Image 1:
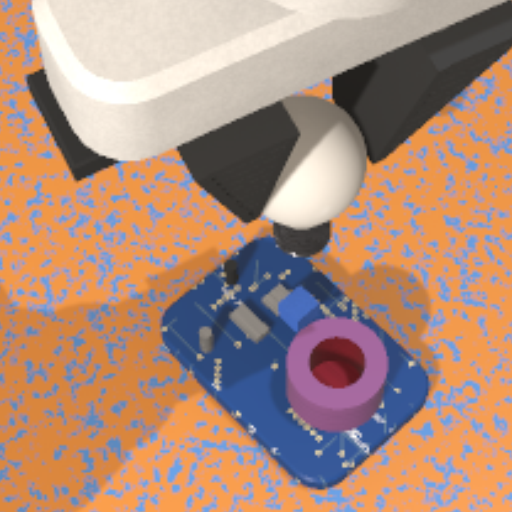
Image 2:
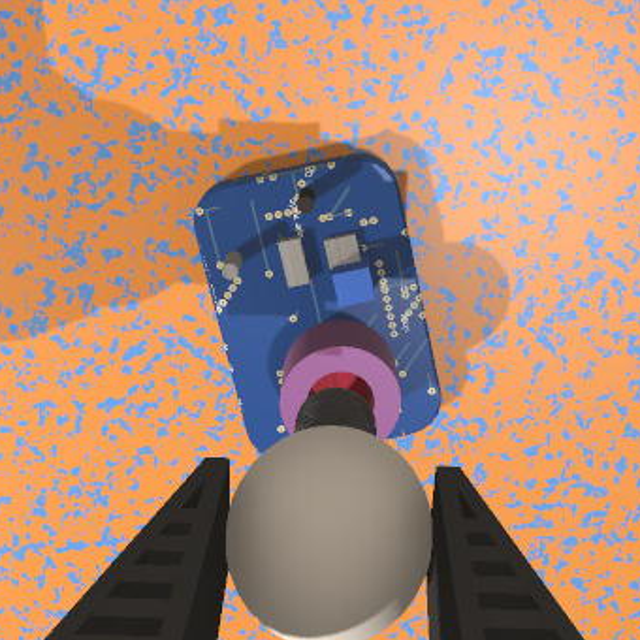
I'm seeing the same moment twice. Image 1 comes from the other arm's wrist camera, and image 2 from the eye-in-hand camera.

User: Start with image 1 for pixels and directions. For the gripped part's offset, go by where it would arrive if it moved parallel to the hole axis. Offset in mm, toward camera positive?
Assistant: -13.1 mm
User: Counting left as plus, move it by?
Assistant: -10.7 mm
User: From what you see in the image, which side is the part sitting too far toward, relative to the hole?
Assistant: The left
